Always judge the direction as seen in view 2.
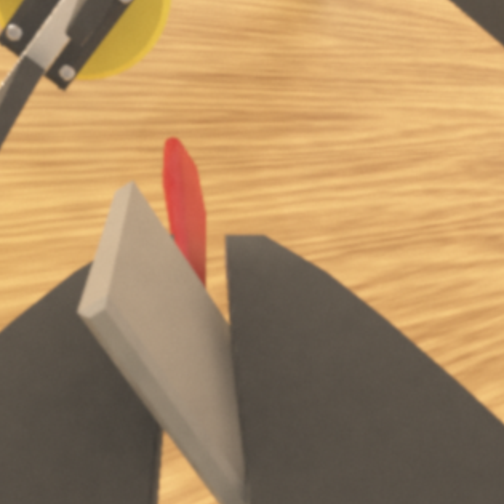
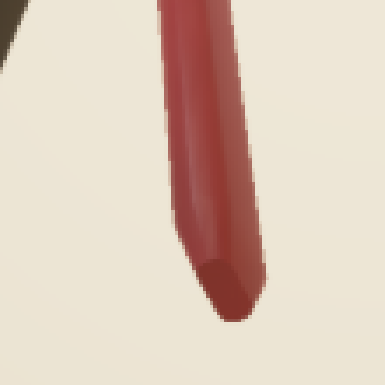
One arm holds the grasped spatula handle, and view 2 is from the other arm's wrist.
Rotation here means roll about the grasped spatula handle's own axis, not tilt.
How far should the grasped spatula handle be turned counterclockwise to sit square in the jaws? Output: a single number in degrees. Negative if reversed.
+32.1

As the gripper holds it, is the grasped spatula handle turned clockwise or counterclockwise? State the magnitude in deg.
32.1 degrees clockwise
